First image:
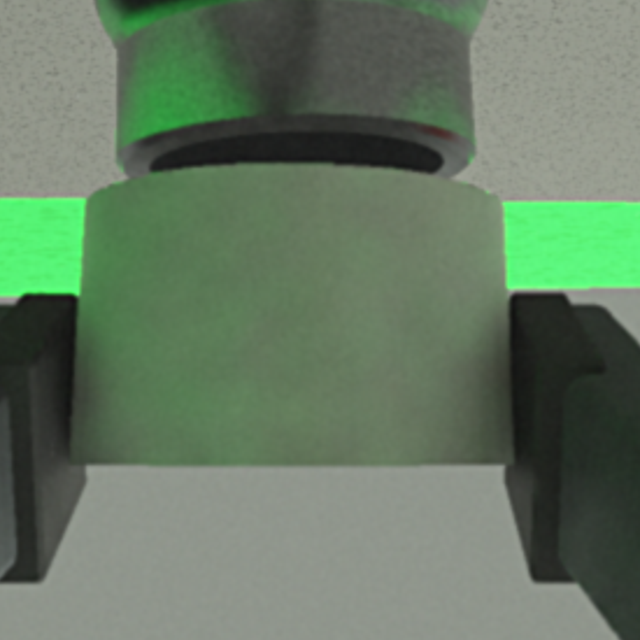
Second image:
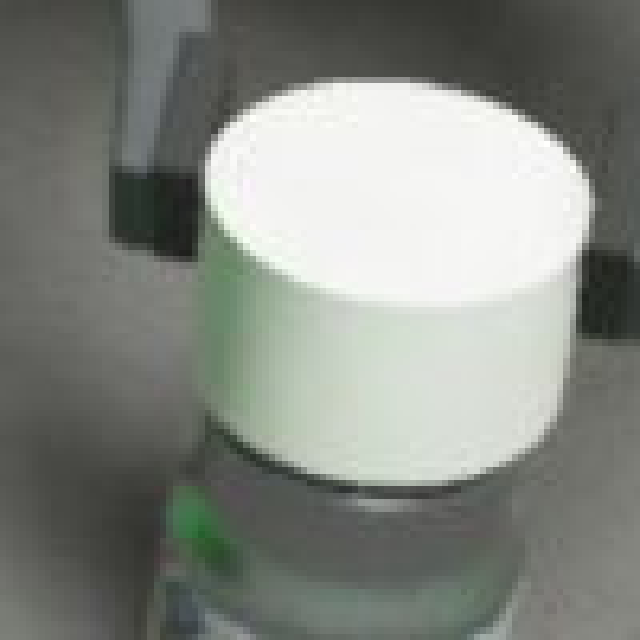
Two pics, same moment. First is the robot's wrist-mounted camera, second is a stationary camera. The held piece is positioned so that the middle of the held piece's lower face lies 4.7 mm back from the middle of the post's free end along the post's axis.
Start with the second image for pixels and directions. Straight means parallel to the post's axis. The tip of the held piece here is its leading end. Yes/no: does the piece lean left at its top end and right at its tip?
yes

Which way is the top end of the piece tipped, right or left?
It's tipped left.

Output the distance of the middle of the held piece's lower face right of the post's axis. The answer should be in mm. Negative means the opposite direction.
0
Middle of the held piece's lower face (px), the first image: (295, 210)
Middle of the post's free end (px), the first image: (297, 168)
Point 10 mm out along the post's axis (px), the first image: (299, 259)
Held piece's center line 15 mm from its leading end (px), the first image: (294, 350)
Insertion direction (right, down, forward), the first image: [-0.03, -0.96, 0.26]
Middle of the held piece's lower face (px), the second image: (373, 370)
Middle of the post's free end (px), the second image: (369, 401)
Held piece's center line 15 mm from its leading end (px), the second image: (387, 270)
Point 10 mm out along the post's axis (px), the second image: (381, 336)
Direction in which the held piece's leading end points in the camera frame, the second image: [-0.04, 0.76, 0.64]
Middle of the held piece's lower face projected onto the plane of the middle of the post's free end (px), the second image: (367, 401)
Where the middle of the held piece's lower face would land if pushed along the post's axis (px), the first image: (294, 168)

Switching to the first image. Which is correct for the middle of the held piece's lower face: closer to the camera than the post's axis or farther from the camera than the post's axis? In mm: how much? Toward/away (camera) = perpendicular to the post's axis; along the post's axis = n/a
0 mm

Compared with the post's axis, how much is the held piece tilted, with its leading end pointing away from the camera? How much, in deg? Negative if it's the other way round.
0
